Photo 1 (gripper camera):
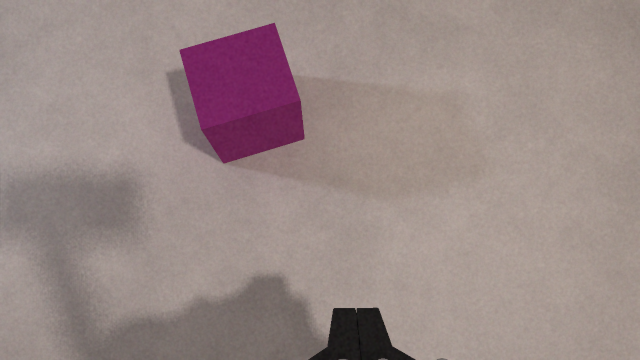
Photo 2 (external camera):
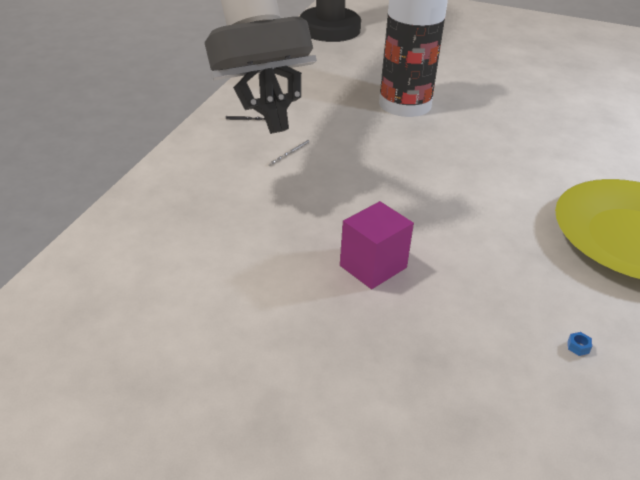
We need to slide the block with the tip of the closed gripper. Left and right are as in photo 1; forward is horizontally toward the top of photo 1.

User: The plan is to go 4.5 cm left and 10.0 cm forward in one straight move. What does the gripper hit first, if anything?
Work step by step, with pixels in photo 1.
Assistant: Path of the gripper's tip: (355, 325) to (224, 37)
Height above the table: 8.7 cm to 8.7 cm
Nothing is in the way.
Answer: Nothing
